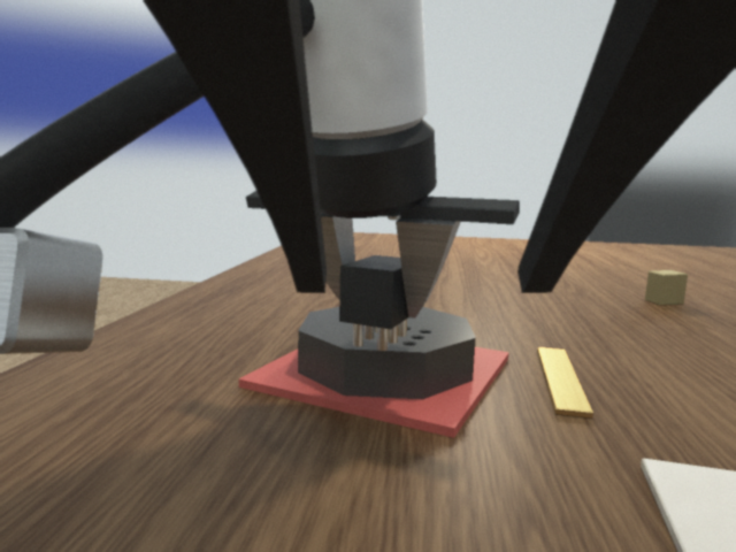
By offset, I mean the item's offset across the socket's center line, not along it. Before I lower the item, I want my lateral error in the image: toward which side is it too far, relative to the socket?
The left.
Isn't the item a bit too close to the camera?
Yes
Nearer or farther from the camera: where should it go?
farther
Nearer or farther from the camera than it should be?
nearer
